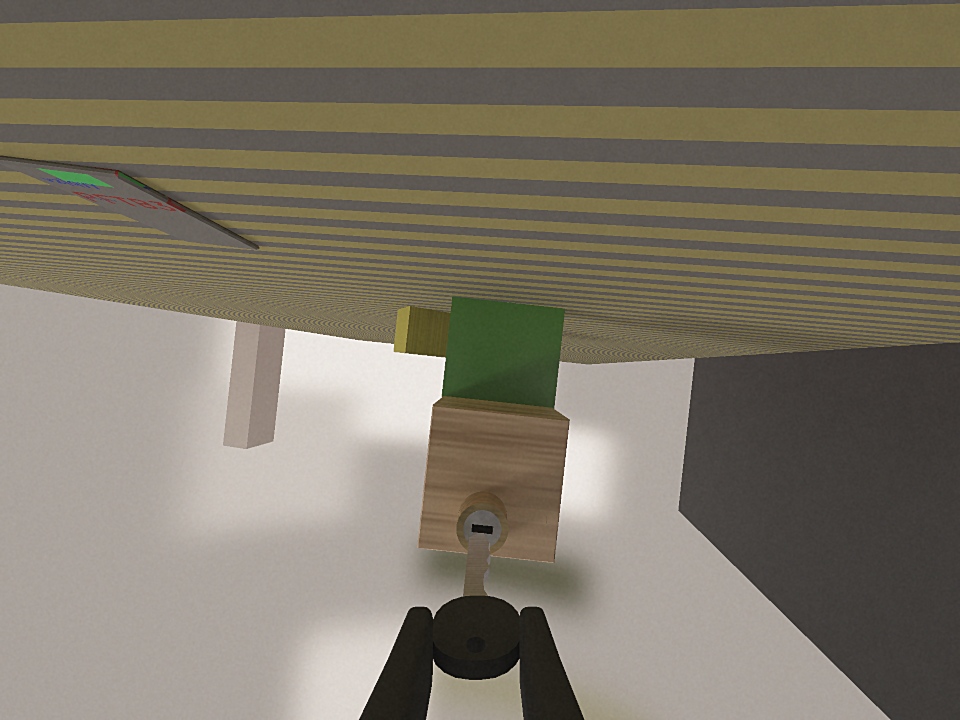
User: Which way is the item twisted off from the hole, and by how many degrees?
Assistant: Counterclockwise, 6.2°

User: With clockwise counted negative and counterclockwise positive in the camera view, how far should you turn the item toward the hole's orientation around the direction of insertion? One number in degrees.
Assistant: -6.2°

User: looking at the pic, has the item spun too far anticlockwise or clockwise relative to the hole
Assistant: anticlockwise
